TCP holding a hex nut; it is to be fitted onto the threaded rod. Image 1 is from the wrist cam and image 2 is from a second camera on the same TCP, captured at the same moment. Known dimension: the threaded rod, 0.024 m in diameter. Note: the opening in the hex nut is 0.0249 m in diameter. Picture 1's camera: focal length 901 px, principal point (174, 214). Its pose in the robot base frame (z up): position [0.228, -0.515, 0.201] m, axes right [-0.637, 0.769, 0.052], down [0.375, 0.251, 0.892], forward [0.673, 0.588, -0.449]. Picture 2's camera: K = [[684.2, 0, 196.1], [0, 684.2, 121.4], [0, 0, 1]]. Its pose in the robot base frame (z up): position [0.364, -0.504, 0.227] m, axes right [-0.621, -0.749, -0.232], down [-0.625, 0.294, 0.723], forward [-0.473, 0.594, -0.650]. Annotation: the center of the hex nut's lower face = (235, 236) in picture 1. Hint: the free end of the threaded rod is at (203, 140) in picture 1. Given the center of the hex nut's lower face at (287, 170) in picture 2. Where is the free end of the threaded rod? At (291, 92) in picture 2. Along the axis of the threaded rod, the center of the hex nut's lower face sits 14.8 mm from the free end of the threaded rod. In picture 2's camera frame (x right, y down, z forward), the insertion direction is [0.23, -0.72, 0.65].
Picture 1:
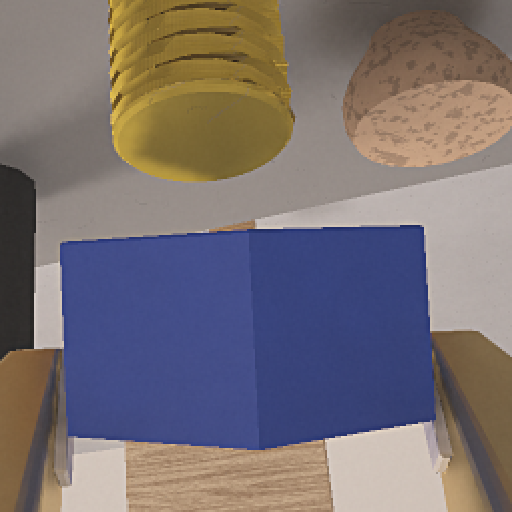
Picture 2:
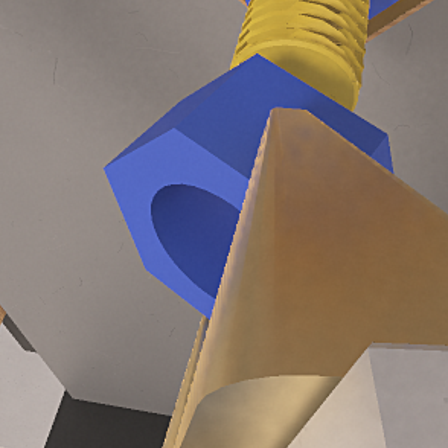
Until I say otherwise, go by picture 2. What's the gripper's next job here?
Swing the hex nut's tail end 23.2° to the right and 4.0° further from the camera, pivoting on its leading end. Move the hex nut 1.9 mm to the left and 3.1 mm nearer to the camera. Then push it straight on.
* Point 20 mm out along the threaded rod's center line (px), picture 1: (214, 285)
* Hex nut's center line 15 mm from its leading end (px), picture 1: (242, 364)
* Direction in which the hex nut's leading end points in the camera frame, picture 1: [-0.05, -1.00, 0.06]
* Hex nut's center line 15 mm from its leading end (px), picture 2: (236, 228)
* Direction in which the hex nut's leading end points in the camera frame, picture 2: [0.59, -0.55, 0.59]
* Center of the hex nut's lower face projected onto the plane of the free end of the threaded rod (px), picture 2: (299, 106)
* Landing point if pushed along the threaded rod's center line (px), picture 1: (225, 129)
